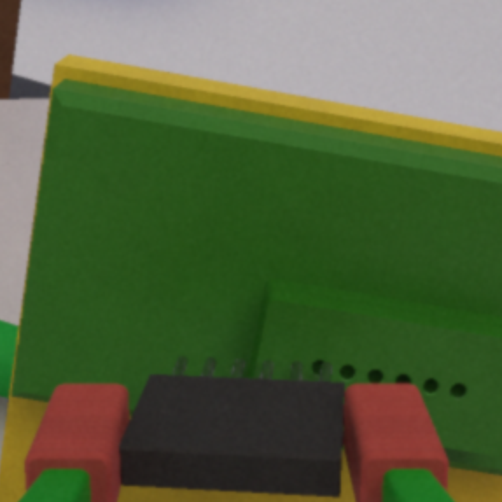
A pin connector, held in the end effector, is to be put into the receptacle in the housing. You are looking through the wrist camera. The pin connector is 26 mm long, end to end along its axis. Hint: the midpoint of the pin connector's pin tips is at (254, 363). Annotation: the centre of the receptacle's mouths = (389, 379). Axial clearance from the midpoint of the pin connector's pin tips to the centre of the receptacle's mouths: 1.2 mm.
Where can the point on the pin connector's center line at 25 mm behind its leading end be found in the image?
(230, 465)

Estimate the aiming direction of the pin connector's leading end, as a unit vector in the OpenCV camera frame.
[0.11, -0.30, 0.95]

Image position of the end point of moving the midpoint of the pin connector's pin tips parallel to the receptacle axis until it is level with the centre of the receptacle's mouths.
(253, 360)

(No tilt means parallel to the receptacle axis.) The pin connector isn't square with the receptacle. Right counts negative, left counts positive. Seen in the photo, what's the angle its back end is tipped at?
7°

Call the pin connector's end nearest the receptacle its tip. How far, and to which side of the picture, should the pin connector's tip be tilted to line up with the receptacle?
7° to the left

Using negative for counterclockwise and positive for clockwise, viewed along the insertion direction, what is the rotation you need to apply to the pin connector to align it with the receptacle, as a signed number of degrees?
+10°

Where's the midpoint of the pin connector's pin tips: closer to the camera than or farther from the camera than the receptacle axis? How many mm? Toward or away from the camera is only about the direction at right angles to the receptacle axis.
Closer, 6.3 mm

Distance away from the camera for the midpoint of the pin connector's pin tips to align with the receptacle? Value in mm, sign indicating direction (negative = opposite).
6.3

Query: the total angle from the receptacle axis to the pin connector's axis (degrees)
7 degrees
